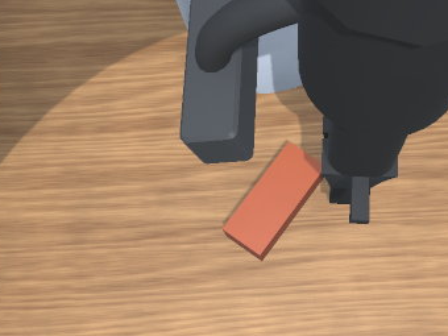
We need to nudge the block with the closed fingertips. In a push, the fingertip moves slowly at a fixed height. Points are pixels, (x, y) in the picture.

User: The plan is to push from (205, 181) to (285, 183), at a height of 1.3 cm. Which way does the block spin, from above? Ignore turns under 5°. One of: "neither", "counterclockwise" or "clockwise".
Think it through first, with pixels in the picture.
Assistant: In the picture, it goes mostly right.
The center of mass is at (275, 201).
The push's line passes above the center of mass.
Pushing right, above the center of mass, turns it clockwise.
Answer: clockwise
